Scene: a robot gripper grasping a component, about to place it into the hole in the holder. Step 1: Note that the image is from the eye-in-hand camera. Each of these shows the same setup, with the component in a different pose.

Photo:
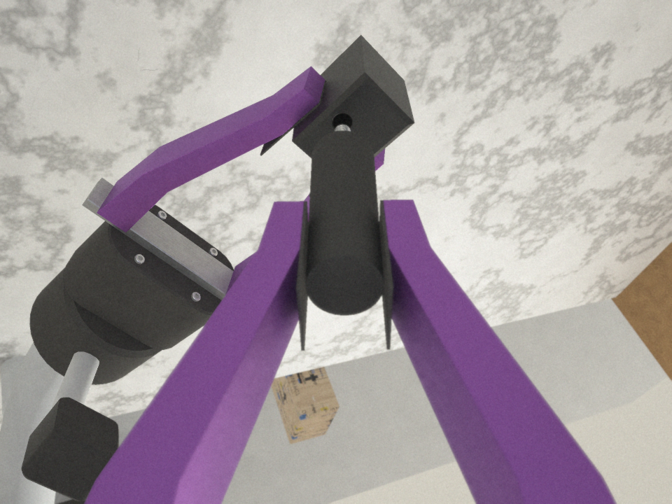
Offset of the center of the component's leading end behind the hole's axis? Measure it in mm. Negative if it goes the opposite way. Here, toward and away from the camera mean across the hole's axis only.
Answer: 0.0
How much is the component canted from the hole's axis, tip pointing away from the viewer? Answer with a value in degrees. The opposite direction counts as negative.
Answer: 0
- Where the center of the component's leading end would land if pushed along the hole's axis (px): (342, 122)
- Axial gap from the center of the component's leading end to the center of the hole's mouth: 7.5 mm

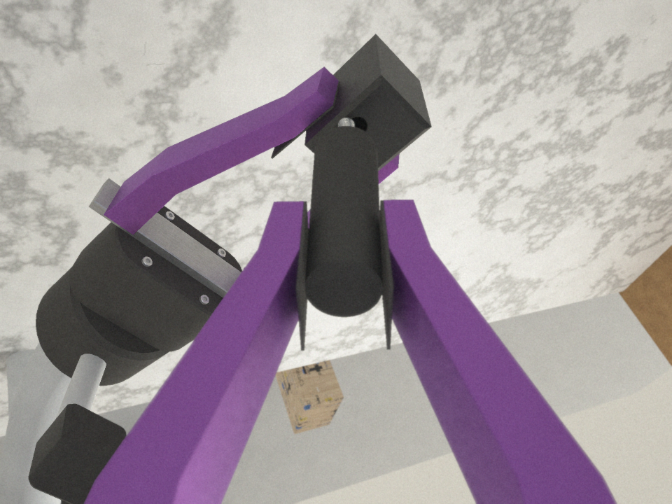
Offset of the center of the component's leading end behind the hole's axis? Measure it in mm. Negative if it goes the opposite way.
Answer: -1.0
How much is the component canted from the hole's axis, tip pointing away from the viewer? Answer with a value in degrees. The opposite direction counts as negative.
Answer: -1
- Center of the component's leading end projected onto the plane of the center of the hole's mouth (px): (346, 124)
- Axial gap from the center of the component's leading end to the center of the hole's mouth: 0.2 mm

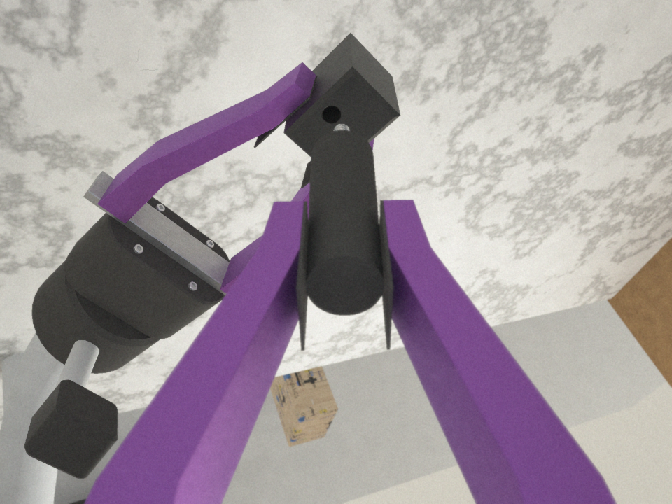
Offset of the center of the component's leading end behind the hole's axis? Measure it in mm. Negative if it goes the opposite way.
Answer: -2.4
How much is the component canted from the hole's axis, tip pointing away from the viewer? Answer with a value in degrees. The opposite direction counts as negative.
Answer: -1
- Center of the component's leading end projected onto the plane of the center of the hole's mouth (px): (341, 109)
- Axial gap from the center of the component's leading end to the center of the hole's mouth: 19.7 mm

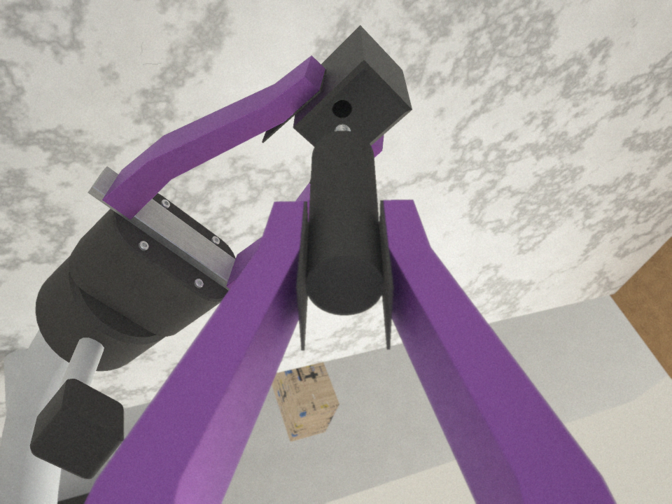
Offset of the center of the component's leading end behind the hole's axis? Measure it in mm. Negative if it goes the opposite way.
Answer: 1.4
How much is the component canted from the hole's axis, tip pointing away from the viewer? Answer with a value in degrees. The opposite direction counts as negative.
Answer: 0
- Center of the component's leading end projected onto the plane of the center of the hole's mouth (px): (342, 112)
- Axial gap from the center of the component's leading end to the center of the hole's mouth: 16.5 mm

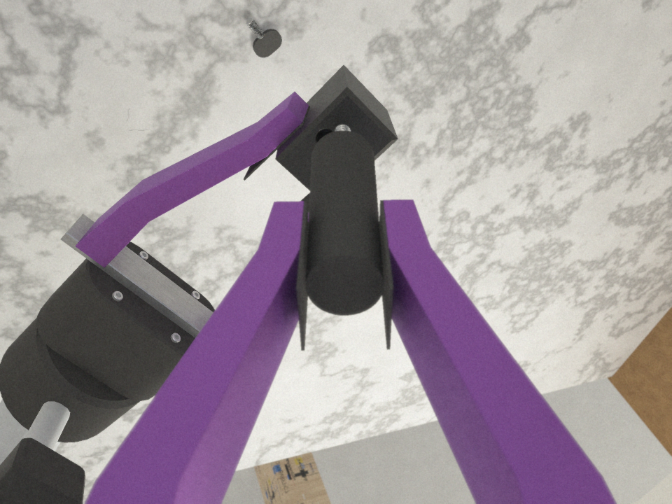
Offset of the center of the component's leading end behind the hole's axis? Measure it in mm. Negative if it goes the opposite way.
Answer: -3.6
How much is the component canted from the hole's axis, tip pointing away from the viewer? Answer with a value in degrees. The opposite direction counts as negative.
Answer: -9
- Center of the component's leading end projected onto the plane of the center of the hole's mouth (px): (342, 128)
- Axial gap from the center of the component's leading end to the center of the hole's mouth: 4.4 mm

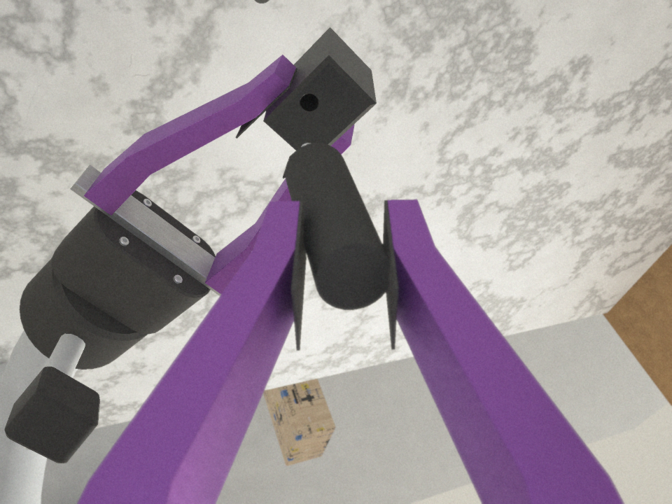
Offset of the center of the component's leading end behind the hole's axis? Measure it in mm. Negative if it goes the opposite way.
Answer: 6.8
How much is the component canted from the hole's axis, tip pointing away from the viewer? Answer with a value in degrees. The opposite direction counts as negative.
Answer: 5
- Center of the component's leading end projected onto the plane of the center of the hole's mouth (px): (310, 119)
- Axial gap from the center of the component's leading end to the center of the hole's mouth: 29.8 mm

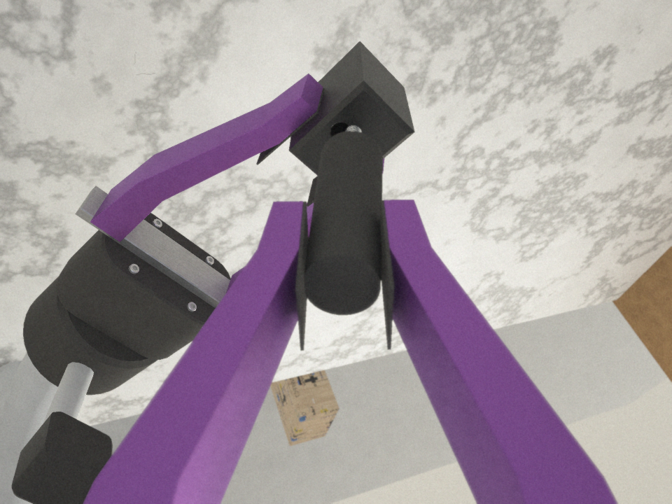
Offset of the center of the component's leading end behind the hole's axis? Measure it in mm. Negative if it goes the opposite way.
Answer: 0.2
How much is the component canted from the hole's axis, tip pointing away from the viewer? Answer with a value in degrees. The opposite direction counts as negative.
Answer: 0
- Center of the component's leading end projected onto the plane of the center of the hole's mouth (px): (353, 132)
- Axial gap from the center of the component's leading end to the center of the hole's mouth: 0.3 mm

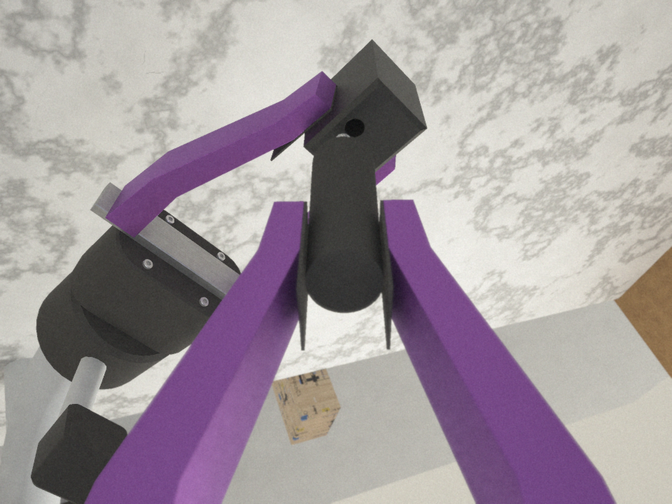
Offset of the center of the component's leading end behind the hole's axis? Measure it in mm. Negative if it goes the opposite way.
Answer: 2.4
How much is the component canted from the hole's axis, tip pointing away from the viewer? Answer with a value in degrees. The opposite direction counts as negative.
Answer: 3
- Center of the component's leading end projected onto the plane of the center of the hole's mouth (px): (342, 134)
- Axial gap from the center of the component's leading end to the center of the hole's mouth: 4.9 mm
